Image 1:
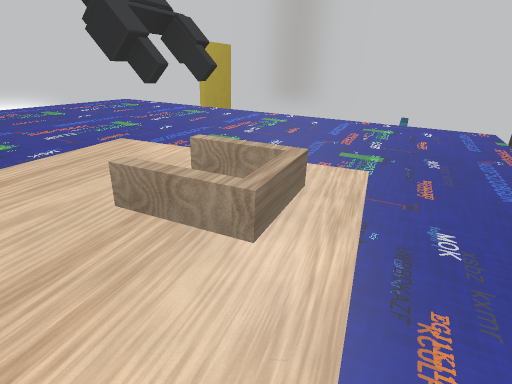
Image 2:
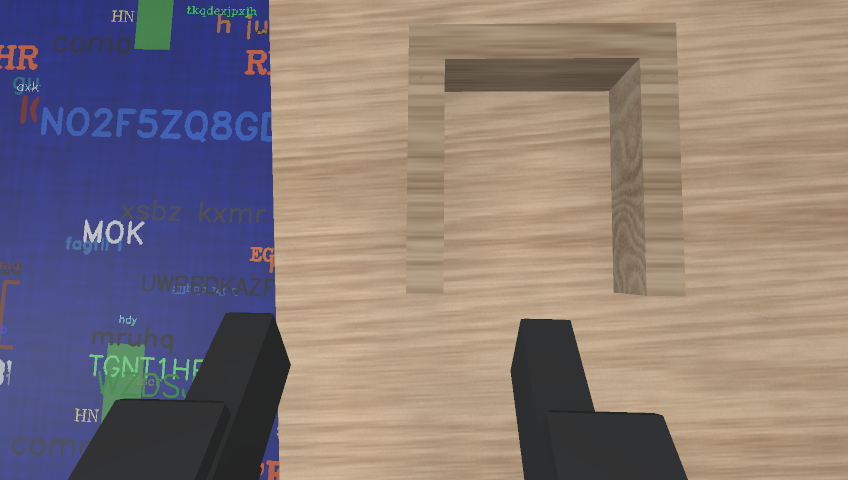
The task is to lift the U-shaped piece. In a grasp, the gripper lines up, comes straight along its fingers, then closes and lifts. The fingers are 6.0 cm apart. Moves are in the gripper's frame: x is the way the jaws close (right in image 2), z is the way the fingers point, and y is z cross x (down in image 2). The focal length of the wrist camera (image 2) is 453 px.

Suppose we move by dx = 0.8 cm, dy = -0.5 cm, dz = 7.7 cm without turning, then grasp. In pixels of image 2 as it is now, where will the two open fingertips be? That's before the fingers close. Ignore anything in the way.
[356, 166] and [514, 168]

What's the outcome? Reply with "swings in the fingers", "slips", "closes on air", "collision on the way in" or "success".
success
